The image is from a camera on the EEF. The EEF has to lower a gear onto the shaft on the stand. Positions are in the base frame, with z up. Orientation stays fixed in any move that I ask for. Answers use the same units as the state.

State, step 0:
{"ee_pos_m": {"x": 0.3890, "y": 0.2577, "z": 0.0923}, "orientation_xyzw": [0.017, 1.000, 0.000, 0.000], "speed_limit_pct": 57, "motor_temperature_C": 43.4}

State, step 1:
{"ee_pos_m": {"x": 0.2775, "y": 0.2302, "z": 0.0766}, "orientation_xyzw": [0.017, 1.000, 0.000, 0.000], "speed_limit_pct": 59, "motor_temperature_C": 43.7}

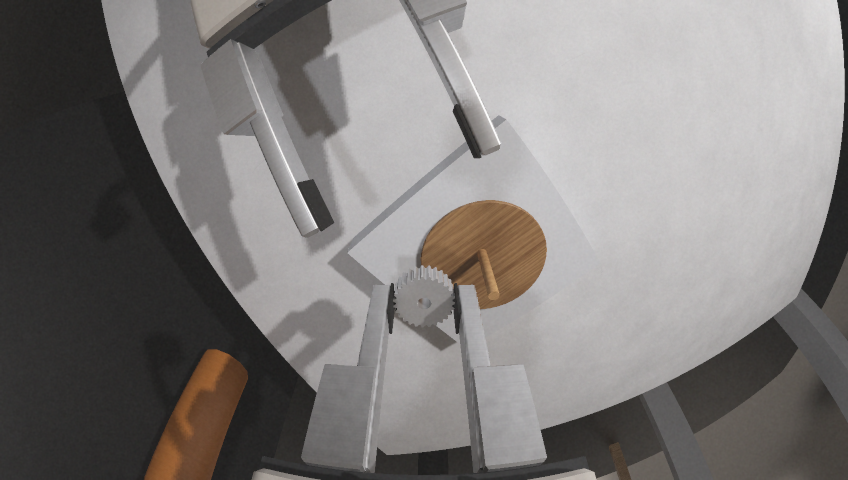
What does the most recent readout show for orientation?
[0.017, 1.000, 0.000, 0.000]

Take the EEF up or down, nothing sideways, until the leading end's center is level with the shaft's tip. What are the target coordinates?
{"x": 0.2775, "y": 0.2302, "z": 0.0723}
